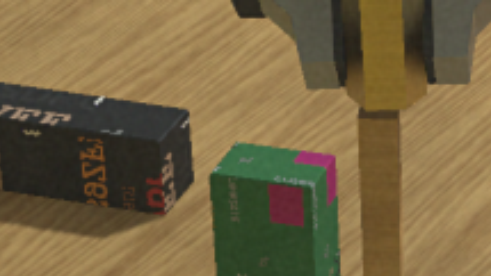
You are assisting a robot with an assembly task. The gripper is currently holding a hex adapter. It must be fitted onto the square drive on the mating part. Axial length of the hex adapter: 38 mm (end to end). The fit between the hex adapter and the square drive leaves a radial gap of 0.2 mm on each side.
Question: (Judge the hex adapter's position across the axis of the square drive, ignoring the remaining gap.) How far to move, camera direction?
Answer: 4.7 mm away from the camera.

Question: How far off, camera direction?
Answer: 4.7 mm too close to the camera.

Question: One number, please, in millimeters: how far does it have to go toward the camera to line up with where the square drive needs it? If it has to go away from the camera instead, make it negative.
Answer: -4.7 mm

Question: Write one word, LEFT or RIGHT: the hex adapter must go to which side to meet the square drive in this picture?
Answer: LEFT
